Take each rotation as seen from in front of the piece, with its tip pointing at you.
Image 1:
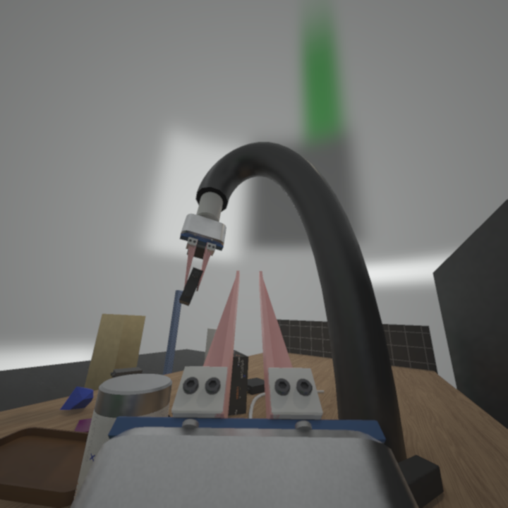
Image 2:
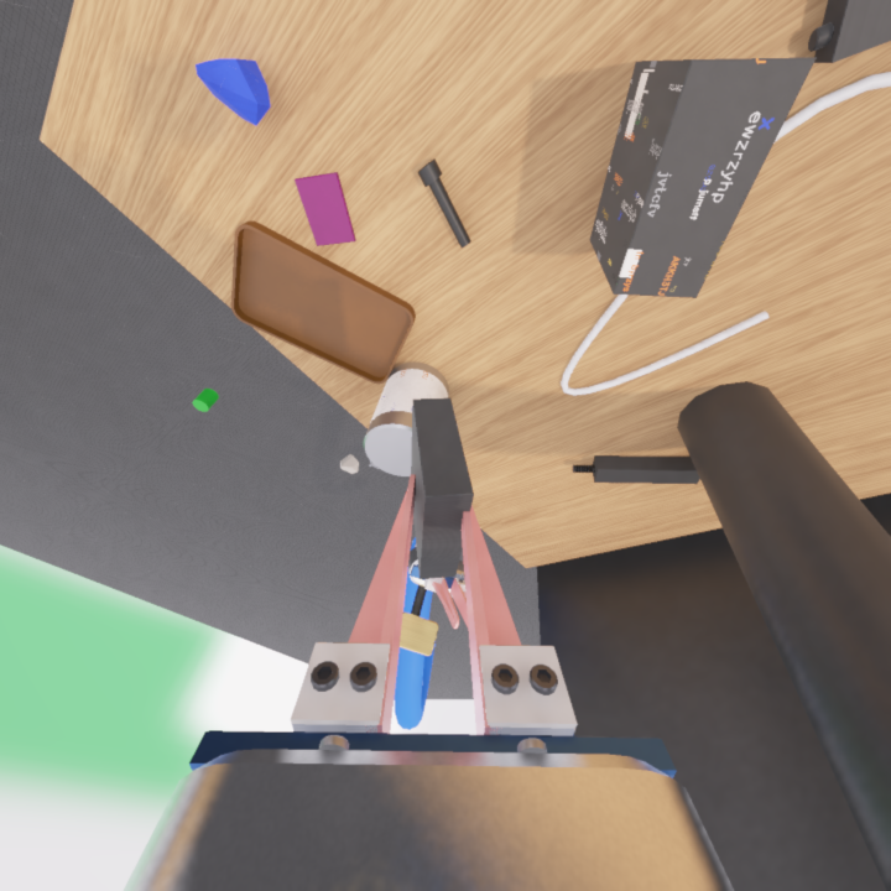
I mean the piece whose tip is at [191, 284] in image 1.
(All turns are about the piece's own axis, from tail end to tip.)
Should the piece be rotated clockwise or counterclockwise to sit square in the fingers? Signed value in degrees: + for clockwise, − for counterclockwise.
-8
